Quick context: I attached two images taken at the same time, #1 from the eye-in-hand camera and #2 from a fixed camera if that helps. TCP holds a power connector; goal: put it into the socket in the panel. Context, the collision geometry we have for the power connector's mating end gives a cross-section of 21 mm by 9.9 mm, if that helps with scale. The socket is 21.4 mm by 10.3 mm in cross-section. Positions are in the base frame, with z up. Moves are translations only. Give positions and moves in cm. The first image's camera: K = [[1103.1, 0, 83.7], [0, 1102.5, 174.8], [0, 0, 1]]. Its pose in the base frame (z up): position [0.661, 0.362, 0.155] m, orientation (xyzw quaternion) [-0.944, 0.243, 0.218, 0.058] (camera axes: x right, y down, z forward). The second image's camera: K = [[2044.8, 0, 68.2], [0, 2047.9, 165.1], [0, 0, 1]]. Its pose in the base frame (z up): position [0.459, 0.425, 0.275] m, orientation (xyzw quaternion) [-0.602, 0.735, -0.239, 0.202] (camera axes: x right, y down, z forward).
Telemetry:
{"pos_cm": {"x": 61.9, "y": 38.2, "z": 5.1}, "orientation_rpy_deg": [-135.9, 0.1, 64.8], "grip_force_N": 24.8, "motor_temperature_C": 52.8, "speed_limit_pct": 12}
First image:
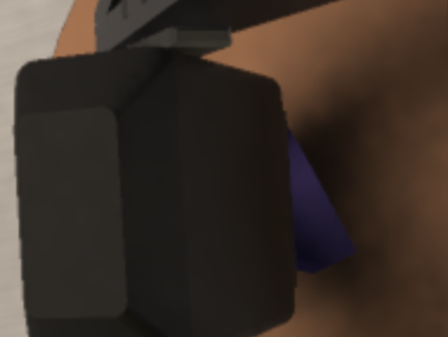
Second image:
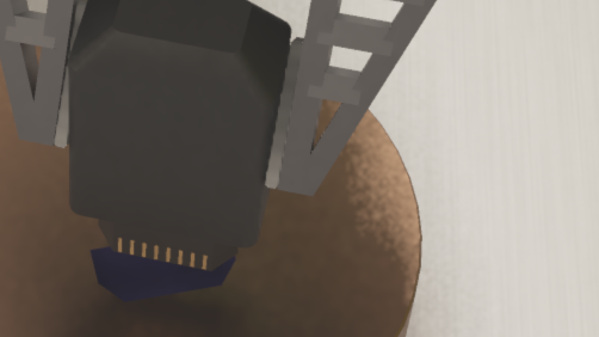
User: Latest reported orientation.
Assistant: [-135.9, 0.1, 64.8]
